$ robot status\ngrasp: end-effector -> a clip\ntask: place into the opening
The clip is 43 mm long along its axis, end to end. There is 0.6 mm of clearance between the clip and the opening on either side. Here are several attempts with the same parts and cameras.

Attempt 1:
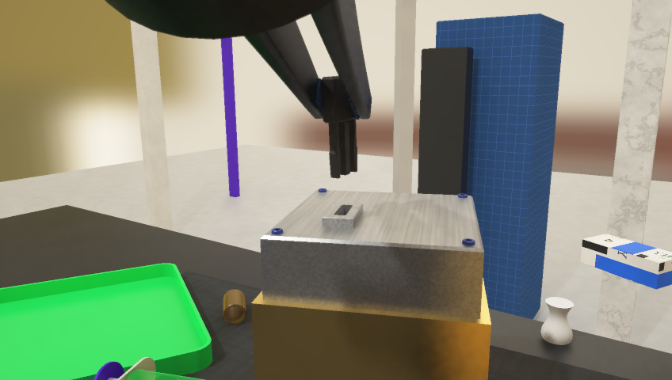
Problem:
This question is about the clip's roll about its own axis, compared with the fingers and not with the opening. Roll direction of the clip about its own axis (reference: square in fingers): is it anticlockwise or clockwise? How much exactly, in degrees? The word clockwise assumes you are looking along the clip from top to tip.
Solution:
clockwise, 22°
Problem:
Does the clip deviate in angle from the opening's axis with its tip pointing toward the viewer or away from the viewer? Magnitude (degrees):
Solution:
away, 2°
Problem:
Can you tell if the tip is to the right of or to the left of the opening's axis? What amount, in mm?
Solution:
0 mm
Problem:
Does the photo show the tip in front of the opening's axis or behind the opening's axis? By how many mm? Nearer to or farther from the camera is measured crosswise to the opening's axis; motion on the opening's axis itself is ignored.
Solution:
behind, 2 mm
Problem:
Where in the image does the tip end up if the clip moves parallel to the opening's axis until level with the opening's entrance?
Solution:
(344, 208)
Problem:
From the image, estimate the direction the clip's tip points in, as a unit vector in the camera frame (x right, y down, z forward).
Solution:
[0.04, 0.97, 0.25]
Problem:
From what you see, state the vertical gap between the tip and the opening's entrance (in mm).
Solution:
16 mm

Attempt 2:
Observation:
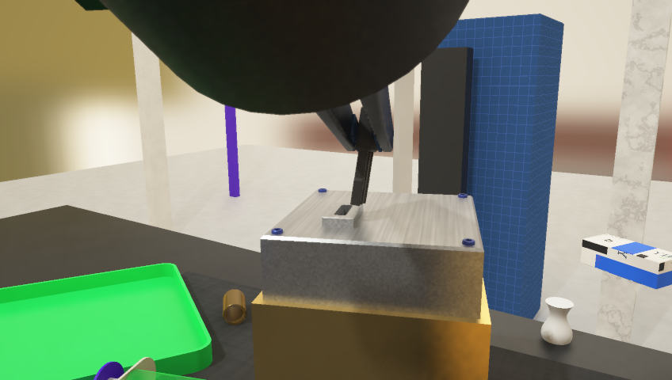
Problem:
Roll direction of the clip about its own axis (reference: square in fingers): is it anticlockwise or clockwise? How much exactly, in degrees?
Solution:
clockwise, 1°
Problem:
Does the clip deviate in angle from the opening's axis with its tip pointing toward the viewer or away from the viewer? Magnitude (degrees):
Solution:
toward, 8°
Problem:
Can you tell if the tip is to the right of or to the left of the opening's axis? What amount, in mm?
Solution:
right, 7 mm
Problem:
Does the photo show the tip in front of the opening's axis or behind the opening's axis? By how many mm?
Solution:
behind, 1 mm
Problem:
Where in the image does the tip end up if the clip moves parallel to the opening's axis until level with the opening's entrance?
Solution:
(358, 209)
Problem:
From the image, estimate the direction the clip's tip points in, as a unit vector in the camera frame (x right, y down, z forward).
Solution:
[-0.15, 0.98, 0.09]
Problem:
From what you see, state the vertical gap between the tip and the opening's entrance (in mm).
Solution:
2 mm

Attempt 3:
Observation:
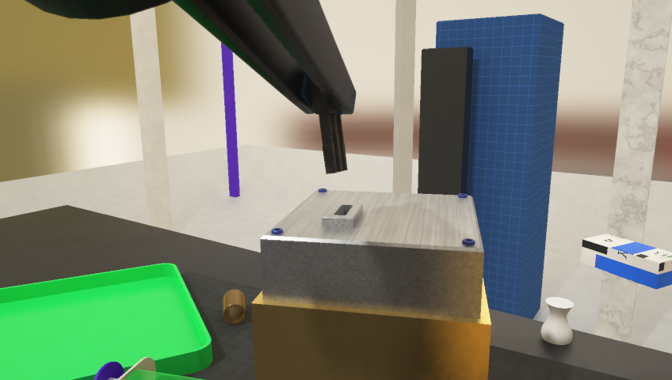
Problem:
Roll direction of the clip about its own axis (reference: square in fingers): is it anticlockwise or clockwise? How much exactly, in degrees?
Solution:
0°
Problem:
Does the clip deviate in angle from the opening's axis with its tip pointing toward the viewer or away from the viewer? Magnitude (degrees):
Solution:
toward, 8°
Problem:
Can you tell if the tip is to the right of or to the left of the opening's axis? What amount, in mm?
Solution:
left, 3 mm
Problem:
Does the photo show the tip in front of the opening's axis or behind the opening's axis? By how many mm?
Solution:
in front, 14 mm
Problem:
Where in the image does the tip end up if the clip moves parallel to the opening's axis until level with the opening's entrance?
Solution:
(337, 218)
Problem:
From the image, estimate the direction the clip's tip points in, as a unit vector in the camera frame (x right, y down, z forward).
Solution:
[0.12, 0.99, 0.07]
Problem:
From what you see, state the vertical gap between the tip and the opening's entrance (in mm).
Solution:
20 mm

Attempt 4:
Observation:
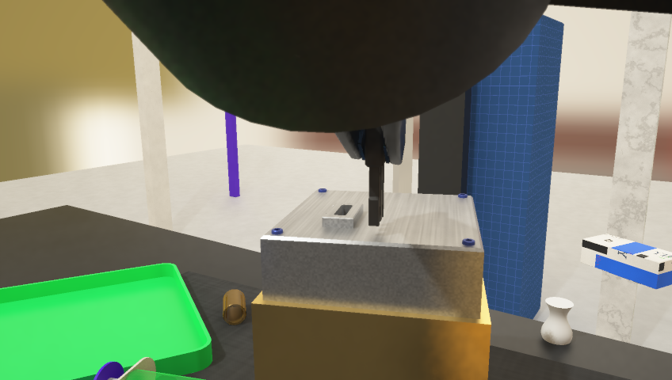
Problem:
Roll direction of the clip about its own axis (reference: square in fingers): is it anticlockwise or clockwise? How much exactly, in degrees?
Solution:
0°
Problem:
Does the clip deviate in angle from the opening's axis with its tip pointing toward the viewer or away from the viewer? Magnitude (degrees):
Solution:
0°
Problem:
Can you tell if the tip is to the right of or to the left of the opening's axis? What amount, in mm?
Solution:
right, 14 mm
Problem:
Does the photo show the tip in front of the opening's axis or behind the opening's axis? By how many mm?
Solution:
in front, 18 mm
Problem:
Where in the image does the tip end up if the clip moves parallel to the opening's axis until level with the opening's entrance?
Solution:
(376, 221)
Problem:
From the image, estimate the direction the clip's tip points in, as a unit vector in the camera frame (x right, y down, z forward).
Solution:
[0.00, 0.98, 0.22]
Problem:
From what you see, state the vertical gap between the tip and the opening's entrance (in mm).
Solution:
0 mm
